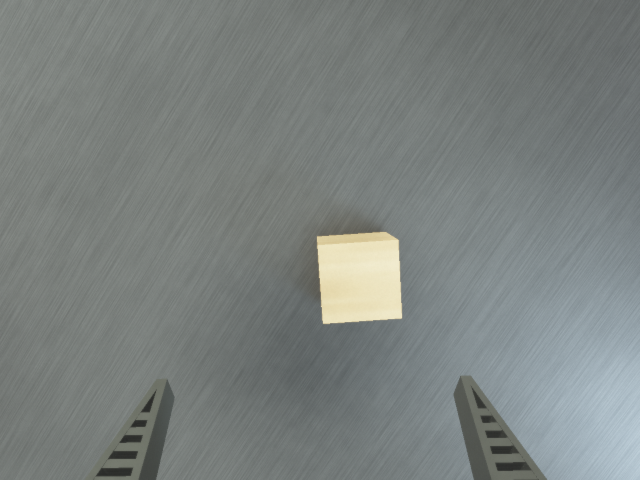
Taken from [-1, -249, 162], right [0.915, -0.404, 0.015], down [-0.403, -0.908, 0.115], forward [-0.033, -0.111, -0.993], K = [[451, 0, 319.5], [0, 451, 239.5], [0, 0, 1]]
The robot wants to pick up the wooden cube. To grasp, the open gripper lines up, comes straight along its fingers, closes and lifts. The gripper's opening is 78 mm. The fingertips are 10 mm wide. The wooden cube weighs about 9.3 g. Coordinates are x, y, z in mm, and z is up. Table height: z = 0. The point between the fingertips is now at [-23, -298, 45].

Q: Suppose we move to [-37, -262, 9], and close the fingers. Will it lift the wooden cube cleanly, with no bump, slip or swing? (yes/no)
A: no

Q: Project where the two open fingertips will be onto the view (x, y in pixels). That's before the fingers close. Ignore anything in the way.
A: [122, 266] and [349, 264]

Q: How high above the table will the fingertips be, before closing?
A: 9 mm
